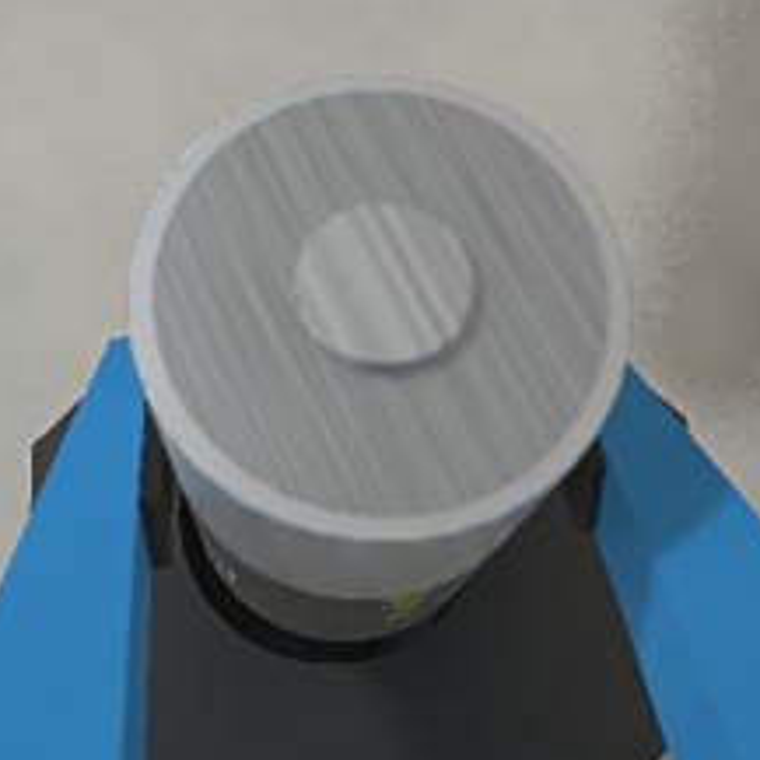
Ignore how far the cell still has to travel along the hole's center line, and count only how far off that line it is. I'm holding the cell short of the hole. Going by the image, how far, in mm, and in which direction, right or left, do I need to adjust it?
1.2 mm, left
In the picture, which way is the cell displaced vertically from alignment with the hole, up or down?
Up
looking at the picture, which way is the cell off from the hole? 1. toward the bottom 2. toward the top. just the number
2
